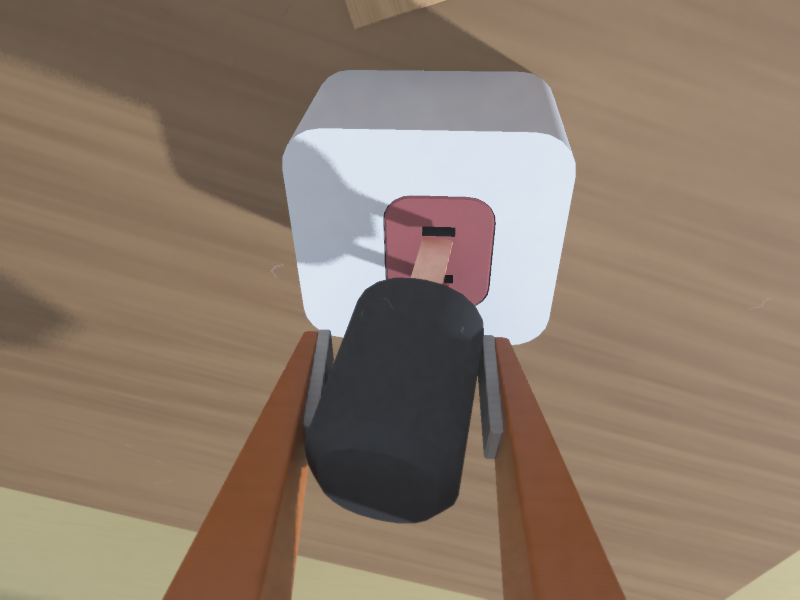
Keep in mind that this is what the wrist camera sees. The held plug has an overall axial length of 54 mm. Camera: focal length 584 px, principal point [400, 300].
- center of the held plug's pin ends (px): [436, 262]
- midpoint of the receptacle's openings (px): [438, 255]
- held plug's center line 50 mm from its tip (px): [383, 464]
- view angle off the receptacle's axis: 34°
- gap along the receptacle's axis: 2.4 mm
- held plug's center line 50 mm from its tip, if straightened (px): [423, 449]
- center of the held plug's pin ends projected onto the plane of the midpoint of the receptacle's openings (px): [437, 256]

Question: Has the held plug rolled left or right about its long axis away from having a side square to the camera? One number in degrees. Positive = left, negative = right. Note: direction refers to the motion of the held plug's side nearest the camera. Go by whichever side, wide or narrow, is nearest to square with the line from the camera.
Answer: 9

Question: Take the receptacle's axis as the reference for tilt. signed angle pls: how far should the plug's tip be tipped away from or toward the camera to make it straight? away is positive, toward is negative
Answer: +7°

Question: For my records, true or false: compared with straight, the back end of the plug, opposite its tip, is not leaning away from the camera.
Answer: False

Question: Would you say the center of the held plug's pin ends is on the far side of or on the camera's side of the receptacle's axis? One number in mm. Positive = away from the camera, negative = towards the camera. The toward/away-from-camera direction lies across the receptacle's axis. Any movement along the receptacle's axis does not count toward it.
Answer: 0.1

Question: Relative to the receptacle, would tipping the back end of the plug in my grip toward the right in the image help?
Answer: Yes
